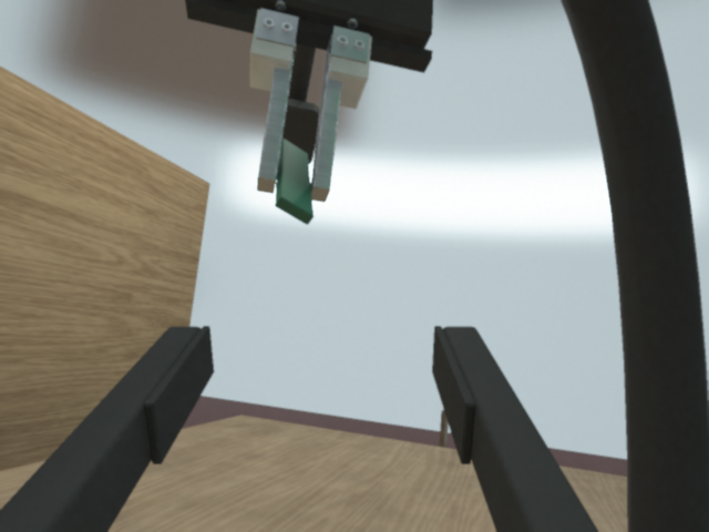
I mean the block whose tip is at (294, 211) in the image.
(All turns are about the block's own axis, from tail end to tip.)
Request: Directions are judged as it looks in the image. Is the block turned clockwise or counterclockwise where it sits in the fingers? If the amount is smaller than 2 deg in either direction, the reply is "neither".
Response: Clockwise
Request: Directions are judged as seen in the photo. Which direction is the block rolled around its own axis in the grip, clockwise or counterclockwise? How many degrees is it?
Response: Clockwise, 24 deg
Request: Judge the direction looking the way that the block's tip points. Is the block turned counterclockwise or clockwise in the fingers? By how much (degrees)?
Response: Counterclockwise, 24 deg
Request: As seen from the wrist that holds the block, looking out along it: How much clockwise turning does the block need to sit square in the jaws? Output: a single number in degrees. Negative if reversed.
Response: 24
